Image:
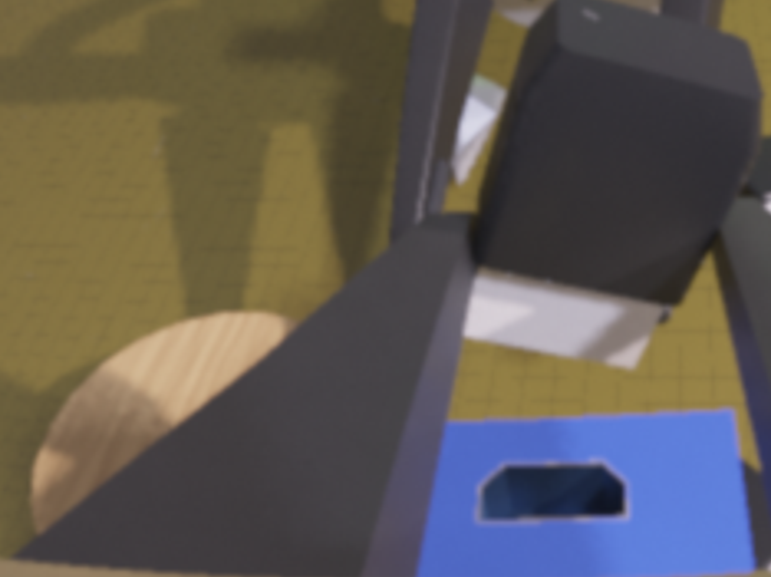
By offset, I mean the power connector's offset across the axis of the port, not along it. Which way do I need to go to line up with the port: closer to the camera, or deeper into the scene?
Deeper into the scene.
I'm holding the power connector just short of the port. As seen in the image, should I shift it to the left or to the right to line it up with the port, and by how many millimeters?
To the left, 2.4 mm
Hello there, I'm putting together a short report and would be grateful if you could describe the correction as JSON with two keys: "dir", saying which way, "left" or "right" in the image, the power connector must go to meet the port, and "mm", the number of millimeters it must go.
{"dir": "left", "mm": 2.4}
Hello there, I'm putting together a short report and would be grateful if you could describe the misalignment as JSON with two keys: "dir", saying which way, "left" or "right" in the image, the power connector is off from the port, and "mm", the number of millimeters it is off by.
{"dir": "right", "mm": 2.4}
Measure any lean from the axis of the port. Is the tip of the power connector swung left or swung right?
It's swung left.
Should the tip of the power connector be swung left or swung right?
It should be swung right.
